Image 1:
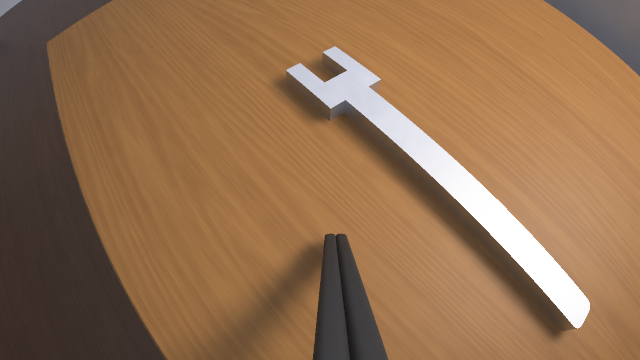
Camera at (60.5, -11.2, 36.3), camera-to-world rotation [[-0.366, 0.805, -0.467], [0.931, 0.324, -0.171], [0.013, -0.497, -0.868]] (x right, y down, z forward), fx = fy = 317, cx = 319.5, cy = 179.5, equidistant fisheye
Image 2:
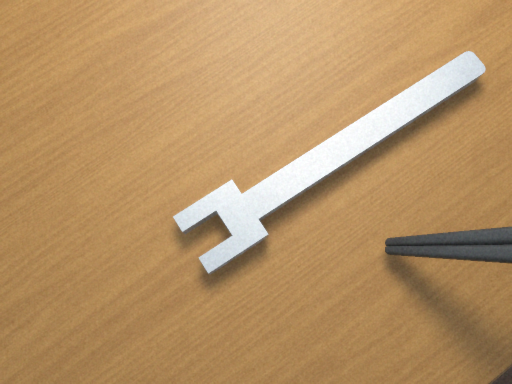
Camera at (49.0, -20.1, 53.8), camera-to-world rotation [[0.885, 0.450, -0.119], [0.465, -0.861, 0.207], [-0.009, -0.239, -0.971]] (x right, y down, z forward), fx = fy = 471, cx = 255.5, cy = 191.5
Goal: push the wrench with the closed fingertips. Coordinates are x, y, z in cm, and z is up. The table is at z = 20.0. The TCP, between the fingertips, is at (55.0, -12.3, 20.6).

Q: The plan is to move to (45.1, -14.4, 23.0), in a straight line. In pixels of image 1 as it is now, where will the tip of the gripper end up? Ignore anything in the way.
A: (359, 72)

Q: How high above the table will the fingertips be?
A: 3.0 cm

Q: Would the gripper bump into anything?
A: No.
